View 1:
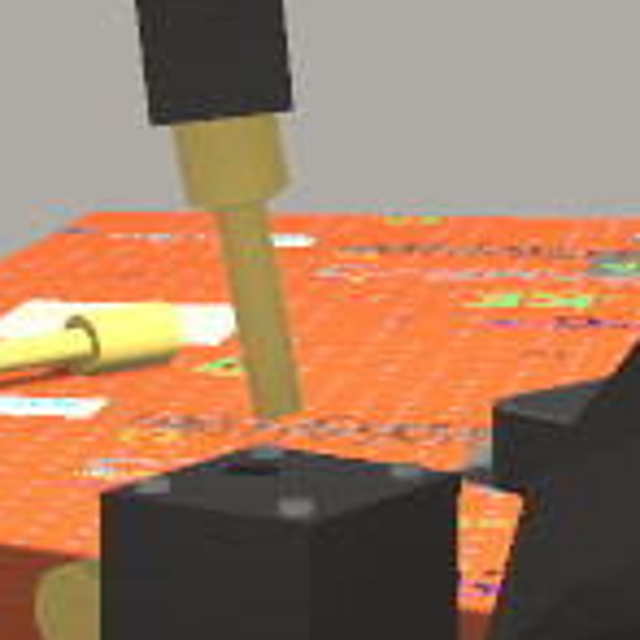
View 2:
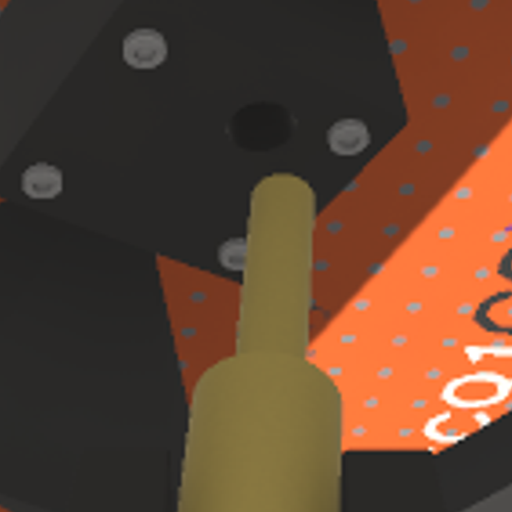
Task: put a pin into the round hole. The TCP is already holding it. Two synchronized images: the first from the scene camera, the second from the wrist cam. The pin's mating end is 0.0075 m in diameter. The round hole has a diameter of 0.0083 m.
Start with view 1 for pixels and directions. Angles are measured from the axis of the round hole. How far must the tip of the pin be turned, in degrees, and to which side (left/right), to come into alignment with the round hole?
9.6 degrees, left

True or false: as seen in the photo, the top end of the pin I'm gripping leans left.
True

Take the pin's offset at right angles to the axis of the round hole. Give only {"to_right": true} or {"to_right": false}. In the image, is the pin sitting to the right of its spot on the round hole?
{"to_right": true}

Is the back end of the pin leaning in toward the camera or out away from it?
toward

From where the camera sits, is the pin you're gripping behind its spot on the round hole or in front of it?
Behind

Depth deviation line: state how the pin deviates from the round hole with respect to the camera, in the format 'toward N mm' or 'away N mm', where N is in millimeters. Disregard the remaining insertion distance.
away 1.7 mm
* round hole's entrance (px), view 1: (251, 469)
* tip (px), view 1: (278, 410)
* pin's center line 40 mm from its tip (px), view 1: (230, 155)
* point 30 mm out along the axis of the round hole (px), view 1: (250, 270)
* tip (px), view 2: (283, 199)
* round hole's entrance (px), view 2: (261, 127)
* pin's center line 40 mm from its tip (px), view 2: (264, 443)
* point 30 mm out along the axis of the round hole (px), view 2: (291, 318)
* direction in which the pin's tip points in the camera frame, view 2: [0.06, -0.60, 0.80]
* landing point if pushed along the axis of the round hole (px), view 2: (274, 148)
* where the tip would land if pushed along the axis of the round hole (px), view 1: (278, 467)

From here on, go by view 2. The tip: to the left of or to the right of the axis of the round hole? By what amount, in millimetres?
right, 1.2 mm

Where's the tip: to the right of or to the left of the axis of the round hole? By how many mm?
right, 1.2 mm
